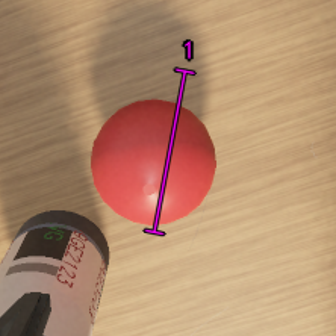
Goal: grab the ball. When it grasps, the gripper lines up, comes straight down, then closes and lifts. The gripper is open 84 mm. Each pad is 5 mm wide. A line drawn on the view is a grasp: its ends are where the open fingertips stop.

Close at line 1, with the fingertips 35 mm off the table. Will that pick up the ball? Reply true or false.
true
